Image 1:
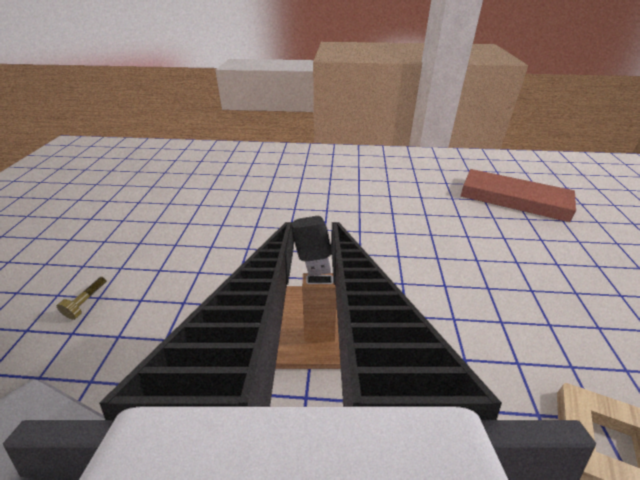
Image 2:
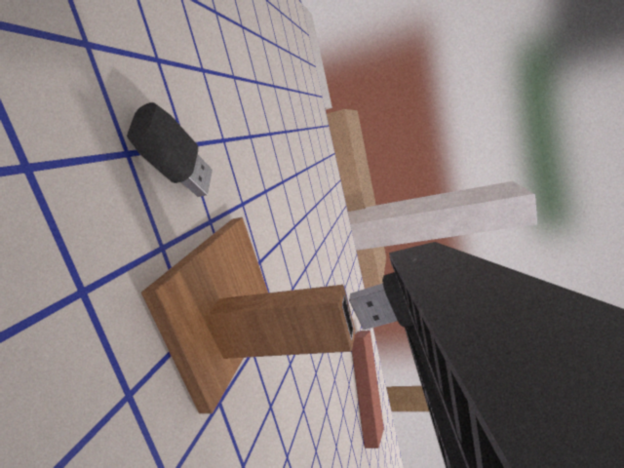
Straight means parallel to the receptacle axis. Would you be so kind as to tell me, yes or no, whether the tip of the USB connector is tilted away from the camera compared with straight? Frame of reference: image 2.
Yes
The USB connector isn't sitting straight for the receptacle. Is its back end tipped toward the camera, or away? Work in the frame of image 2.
Toward
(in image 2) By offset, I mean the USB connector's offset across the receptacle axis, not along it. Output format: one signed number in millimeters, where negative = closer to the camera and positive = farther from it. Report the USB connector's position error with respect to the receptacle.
2.5
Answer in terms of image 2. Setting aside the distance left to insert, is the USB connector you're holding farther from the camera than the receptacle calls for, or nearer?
Farther
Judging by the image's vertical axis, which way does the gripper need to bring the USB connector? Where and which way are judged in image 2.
Down
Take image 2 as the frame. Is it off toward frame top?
Yes
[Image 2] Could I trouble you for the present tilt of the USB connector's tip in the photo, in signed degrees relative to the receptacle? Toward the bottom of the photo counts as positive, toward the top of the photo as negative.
+11°
